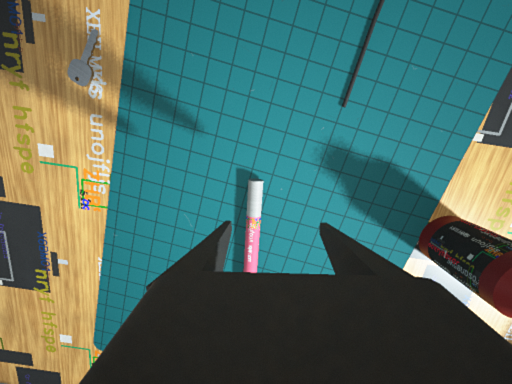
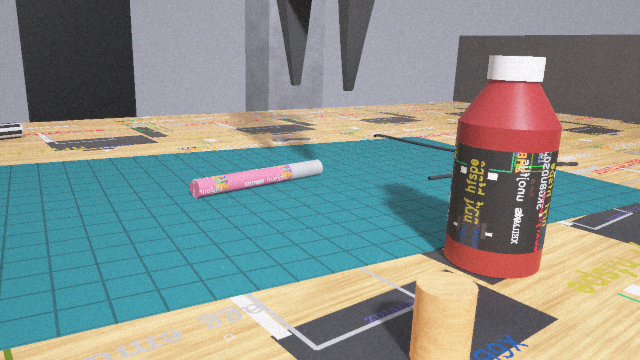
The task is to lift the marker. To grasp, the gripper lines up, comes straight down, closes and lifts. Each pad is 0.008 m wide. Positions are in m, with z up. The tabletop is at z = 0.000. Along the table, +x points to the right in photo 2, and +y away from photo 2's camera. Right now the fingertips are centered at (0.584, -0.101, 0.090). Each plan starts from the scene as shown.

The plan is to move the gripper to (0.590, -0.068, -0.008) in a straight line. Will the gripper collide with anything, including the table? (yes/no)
yes

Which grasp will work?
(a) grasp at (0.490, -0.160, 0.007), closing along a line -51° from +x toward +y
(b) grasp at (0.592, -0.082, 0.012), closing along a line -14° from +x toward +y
(a)

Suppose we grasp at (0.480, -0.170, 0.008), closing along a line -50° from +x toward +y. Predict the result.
It's held firmly, and lifts cleanly.

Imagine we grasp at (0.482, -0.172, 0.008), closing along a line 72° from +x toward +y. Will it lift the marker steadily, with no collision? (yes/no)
no

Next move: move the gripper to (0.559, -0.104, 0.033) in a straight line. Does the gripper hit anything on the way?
No

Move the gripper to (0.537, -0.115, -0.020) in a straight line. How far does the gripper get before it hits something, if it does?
About 0.100 m

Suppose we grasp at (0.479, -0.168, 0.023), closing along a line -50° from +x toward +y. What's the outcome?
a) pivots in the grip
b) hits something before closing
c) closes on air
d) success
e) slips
c

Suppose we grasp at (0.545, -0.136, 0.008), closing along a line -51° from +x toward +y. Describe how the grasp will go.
It's held firmly, and lifts cleanly.

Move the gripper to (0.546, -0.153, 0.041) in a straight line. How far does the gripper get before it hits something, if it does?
All the way

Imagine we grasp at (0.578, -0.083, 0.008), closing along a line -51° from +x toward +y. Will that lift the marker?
Yes.

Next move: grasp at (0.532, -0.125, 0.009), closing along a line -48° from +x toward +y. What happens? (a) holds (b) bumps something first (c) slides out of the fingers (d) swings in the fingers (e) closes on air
a

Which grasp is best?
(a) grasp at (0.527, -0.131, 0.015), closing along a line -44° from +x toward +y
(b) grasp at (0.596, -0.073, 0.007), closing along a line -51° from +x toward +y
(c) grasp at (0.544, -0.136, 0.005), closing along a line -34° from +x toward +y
(c)
